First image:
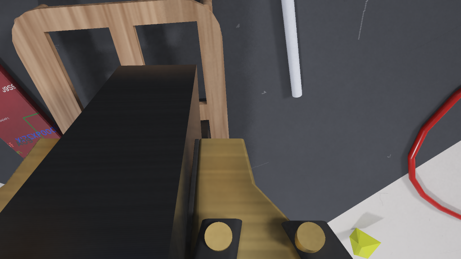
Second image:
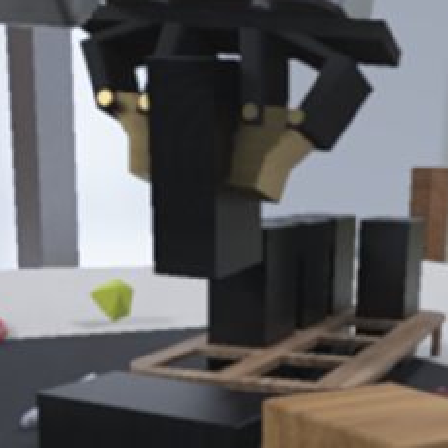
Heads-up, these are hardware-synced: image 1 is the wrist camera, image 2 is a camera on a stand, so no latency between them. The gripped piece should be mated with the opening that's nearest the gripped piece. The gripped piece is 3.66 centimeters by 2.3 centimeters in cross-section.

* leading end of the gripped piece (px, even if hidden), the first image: [166, 116]
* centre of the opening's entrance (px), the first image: [173, 69]
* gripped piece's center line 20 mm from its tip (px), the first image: [155, 153]
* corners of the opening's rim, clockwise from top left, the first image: [132, 25], [196, 21], [207, 104], [155, 108]
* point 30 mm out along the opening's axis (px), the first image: [165, 109]
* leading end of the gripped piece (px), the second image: [209, 268]
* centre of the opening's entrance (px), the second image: [206, 359]
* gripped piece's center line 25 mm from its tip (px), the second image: [208, 192]
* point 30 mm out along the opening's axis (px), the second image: [206, 272]
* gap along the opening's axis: 31.0 mm
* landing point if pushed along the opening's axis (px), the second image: [208, 358]
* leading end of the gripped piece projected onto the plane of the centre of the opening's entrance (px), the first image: [174, 74]
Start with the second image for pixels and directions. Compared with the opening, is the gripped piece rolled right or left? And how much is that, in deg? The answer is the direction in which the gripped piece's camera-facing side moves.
3 deg left
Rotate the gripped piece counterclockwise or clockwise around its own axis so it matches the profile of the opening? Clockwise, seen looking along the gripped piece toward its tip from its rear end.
counterclockwise
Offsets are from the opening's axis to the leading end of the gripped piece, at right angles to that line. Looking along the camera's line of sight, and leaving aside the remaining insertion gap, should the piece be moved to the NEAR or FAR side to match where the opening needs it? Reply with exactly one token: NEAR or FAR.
NEAR
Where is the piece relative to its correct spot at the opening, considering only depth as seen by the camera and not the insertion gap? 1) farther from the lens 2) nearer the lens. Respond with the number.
1
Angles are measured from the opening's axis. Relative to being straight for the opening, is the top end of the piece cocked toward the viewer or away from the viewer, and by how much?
Toward the viewer, 5°
